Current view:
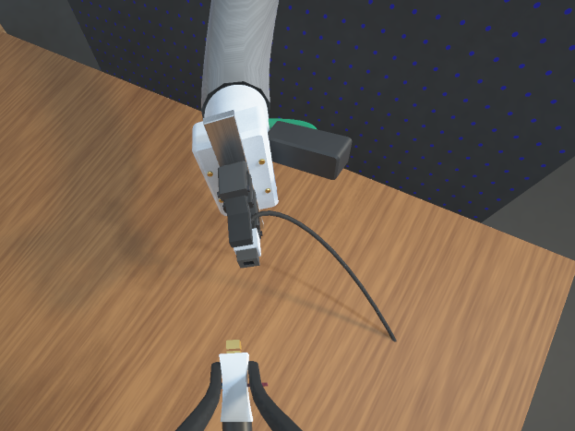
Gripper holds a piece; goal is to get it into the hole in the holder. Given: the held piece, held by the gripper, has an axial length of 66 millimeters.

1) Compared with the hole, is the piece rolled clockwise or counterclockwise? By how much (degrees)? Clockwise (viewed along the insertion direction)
Hard to tell from this view: somewhere between 22° clockwise and 14° counterclockwise. I'd look again from closer, or from another side.
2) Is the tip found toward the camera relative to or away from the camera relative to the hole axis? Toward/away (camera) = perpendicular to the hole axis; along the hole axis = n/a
Toward
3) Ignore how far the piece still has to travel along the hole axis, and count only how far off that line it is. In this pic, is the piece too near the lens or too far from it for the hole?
Too near
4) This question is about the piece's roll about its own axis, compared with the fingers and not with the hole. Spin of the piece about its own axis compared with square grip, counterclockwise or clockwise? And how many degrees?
Unclear from this view: probably between 1° counterclockwise and 36° counterclockwise. I'd look again from closer, or from another side.
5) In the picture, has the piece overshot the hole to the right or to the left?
It has overshot to the left.
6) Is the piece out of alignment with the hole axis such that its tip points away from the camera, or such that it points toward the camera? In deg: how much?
0°
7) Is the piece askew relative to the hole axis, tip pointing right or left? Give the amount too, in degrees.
0°
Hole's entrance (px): [248, 263]
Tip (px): [233, 340]
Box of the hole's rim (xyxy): [242, 261, 254, 265]
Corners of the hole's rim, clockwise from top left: [242, 262], [252, 261], [254, 264], [244, 265]
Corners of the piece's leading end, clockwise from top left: [226, 340], [239, 339], [240, 341], [227, 342]
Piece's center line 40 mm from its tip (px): [236, 422]
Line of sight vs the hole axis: 62°
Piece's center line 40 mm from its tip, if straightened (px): [236, 422]
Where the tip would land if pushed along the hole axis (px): [229, 241]
